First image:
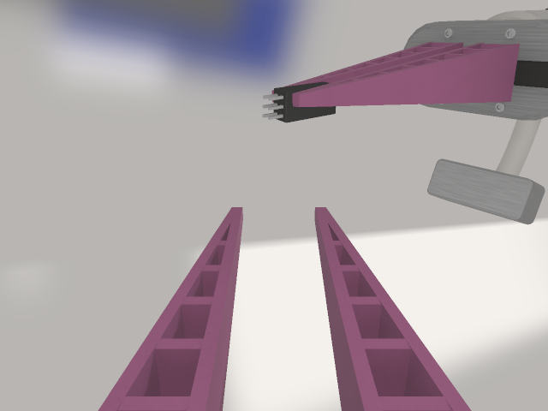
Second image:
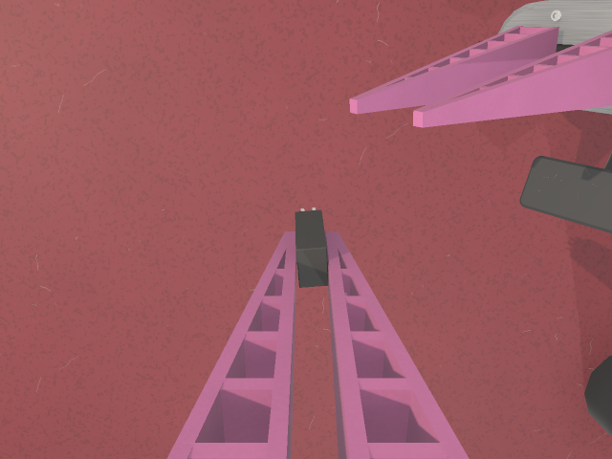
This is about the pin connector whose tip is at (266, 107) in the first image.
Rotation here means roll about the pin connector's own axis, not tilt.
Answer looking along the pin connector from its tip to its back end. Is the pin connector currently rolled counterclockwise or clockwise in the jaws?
Clockwise
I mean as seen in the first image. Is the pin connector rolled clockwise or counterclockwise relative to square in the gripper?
Clockwise
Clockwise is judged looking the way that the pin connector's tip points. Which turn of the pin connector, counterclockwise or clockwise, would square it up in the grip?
Clockwise
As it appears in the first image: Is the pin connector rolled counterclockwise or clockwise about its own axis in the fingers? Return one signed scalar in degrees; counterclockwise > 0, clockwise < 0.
-4
